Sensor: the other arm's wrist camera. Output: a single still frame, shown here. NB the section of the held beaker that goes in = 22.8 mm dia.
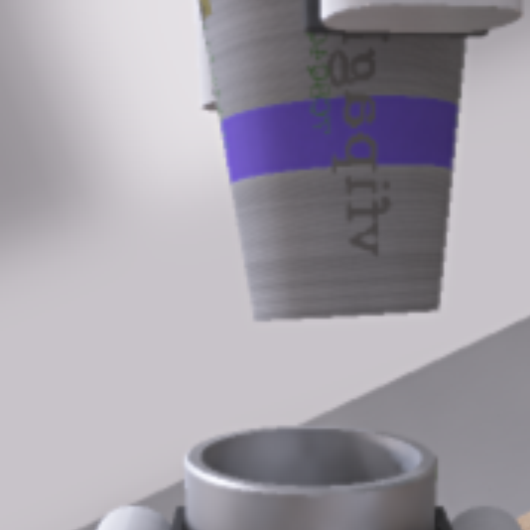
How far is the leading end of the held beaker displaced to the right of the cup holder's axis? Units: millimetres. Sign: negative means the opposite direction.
4

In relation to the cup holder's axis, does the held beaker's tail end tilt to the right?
no

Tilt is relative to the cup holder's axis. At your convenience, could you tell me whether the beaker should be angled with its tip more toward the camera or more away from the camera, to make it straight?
Away

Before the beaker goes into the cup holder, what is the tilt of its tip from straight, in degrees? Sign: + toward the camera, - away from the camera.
+8°

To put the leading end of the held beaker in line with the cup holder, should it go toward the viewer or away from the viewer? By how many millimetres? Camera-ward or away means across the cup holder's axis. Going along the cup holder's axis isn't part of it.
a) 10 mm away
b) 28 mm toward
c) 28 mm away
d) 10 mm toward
d
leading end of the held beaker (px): (346, 316)
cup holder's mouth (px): (310, 454)
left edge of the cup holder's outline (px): (201, 453)
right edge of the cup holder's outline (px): (421, 456)
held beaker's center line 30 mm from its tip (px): (336, 50)
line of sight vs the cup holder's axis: 75°
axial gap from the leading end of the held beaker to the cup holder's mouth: 15 mm
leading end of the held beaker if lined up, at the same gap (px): (312, 328)
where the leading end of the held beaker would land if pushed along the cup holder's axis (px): (343, 435)
